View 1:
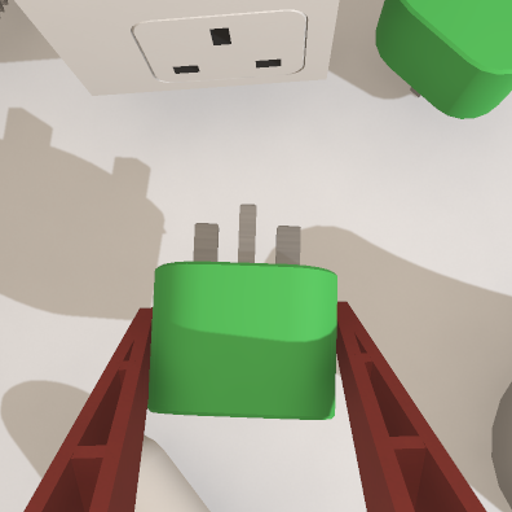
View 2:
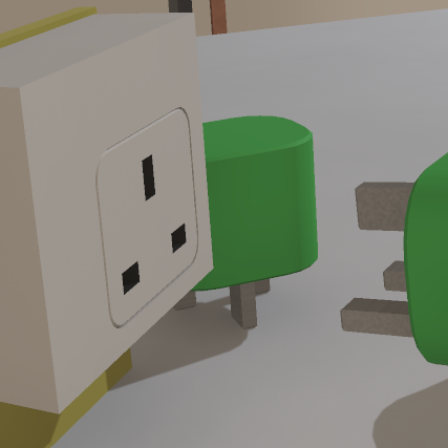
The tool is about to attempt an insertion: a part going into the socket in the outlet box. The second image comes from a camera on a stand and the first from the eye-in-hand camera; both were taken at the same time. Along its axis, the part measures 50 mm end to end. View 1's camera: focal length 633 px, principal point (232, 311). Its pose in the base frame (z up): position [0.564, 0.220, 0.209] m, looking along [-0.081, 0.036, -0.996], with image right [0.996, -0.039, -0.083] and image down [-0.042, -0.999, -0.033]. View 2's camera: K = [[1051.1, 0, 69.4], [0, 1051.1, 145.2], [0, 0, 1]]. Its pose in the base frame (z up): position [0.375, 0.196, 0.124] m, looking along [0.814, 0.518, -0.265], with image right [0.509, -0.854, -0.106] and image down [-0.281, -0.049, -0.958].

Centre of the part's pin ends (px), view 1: (248, 216)
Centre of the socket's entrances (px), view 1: (223, 50)
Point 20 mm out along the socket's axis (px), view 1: (226, 129)
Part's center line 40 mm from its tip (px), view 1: (242, 374)
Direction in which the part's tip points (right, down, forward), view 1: [0.04, -0.99, 0.12]
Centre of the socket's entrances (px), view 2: (151, 213)
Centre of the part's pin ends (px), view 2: (363, 244)
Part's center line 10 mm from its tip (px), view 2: (417, 247)
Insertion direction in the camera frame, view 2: [-0.85, -0.05, 0.52]
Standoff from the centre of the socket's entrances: 41 mm
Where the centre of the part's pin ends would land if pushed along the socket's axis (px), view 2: (162, 225)
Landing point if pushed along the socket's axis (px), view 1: (241, 56)
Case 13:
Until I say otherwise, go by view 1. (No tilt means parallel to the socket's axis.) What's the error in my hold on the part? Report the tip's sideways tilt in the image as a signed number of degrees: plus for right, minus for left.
4°
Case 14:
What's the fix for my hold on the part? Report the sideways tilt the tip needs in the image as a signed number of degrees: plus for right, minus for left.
-4°
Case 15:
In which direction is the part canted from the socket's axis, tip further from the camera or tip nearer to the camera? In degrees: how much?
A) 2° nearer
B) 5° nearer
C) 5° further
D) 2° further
C
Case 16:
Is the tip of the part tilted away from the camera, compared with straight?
Yes
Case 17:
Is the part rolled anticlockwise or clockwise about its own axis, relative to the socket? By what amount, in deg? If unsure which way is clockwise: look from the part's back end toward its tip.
Clockwise, 4°
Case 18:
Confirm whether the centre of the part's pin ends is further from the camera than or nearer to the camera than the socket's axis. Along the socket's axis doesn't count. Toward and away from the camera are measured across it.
Further
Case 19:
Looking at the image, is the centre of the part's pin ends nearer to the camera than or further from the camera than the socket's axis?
Further
